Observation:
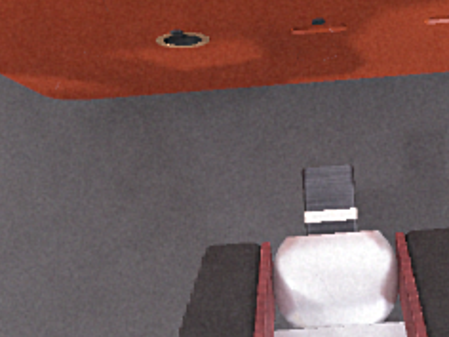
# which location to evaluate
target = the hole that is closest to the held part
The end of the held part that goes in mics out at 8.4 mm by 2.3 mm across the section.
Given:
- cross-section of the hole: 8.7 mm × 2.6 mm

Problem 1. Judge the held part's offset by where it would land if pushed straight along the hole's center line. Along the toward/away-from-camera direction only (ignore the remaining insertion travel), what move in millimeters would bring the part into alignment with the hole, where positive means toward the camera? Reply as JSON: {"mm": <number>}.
{"mm": 3.2}
